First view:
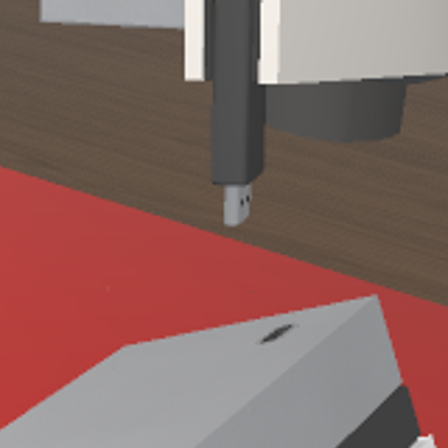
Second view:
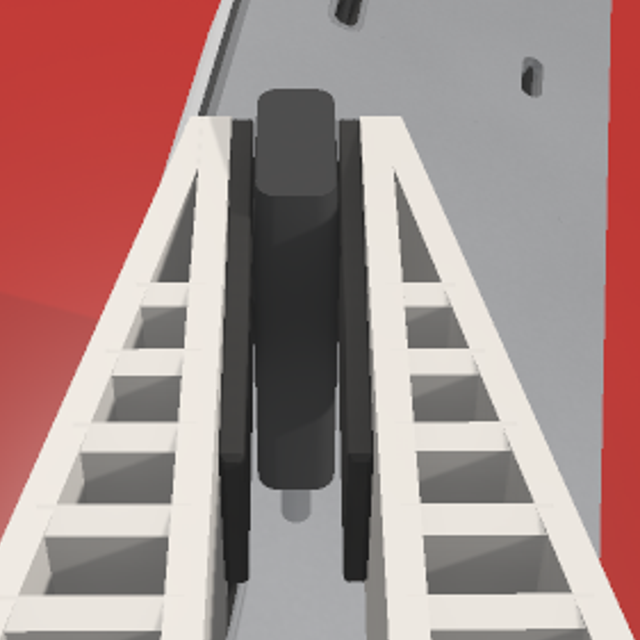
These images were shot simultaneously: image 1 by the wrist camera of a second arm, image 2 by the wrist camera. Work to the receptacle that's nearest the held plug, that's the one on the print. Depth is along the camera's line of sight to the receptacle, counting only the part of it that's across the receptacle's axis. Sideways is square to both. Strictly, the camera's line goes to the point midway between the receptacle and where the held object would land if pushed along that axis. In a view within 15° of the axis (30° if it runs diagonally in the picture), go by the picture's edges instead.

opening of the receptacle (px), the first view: (276, 333)
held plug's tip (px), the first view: (237, 220)
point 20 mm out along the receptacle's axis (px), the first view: (241, 219)
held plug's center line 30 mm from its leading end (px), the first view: (240, 33)
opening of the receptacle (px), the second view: (216, 604)
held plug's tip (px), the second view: (296, 484)
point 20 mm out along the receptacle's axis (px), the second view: (286, 482)
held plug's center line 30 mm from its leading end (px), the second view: (296, 231)
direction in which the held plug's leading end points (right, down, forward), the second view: [-0.01, 0.70, 0.72]
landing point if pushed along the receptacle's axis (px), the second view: (225, 607)
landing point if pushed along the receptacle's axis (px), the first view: (272, 334)

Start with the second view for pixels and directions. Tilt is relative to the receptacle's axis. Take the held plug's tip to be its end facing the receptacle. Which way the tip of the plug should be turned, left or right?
It should be turned to the left.

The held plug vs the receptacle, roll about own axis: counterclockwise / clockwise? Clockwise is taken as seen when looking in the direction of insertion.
counterclockwise

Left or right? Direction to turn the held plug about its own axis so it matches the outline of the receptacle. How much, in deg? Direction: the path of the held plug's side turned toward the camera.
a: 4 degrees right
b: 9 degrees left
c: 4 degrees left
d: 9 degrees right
b
